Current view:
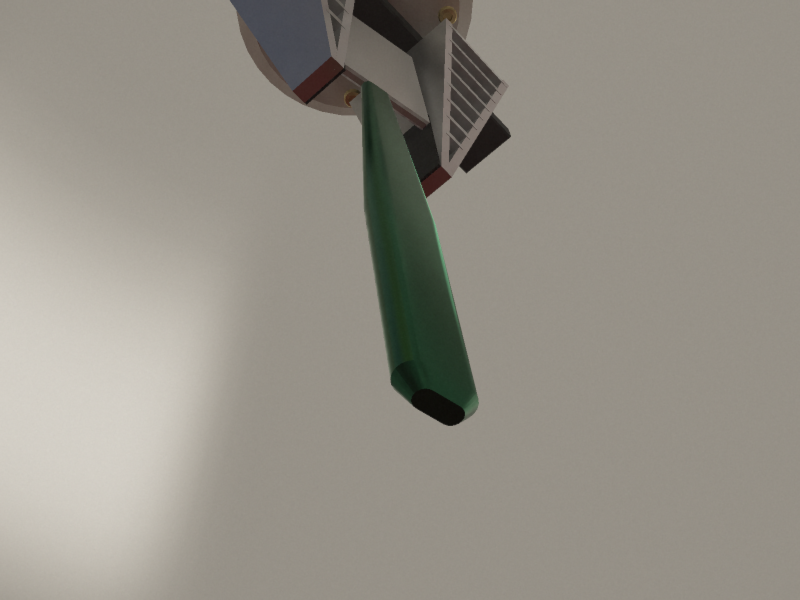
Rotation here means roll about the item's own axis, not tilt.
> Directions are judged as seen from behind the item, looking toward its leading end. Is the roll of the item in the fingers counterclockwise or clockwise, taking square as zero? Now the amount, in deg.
Clockwise, 10°

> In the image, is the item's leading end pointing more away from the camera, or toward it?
Toward

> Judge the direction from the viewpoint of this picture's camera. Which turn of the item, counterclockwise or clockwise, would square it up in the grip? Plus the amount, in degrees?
Clockwise, 10°
